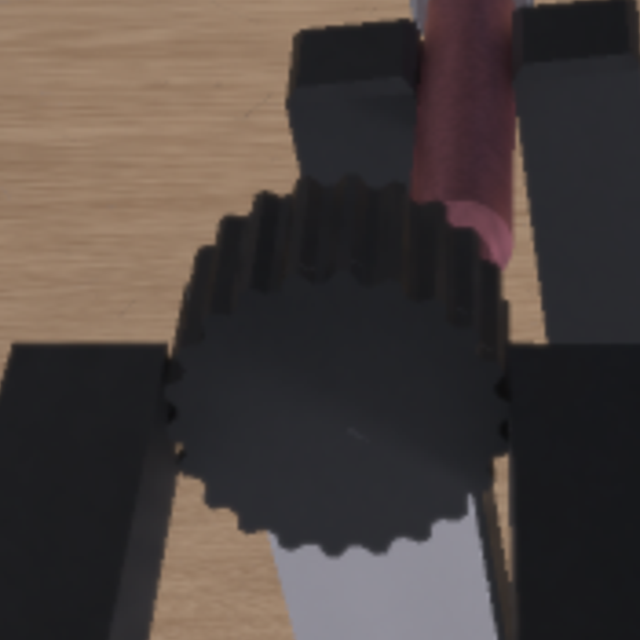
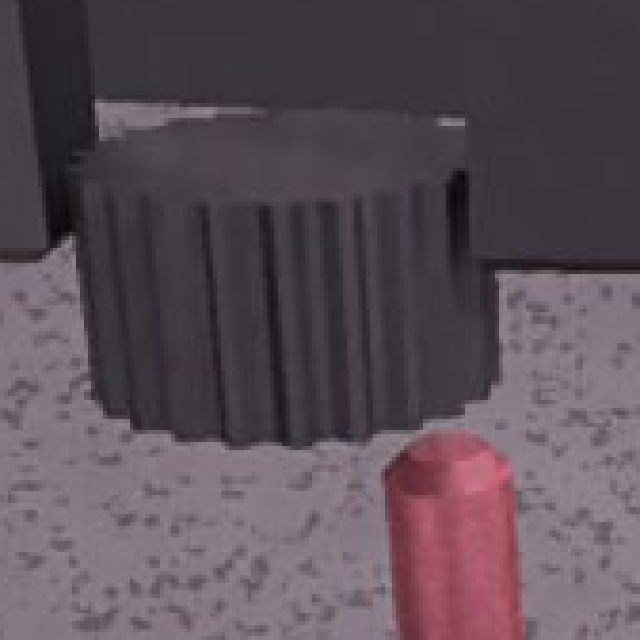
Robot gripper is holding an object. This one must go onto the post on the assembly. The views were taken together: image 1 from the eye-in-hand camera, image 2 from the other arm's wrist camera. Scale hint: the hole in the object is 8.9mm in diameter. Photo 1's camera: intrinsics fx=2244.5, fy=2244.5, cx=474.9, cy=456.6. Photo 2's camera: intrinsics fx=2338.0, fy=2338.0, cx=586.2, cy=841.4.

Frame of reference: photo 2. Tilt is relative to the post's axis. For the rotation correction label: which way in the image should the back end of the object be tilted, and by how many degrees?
Left, 2.1°

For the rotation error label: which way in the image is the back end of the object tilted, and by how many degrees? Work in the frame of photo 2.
Right, 2.1°

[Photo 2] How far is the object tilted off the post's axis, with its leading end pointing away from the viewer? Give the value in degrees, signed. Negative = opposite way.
-2.7
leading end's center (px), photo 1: [346, 317]
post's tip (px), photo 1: [459, 257]
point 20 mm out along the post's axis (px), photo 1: [451, 411]
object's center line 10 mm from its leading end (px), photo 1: [340, 389]
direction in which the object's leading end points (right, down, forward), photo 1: [0.00, -0.59, 0.81]
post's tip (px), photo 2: [445, 447]
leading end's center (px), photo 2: [298, 380]
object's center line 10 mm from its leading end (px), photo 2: [286, 222]
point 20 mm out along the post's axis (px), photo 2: [420, 136]
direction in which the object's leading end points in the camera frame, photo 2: [0.01, 0.87, 0.49]
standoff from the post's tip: 5 mm
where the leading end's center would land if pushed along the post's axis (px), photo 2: [307, 459]
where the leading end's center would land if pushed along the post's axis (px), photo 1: [351, 278]

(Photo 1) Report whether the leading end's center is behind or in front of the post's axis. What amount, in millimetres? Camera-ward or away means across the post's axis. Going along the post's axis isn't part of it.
3 mm behind

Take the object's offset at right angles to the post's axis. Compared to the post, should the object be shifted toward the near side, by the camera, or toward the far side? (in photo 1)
Toward the near side, 3 mm.
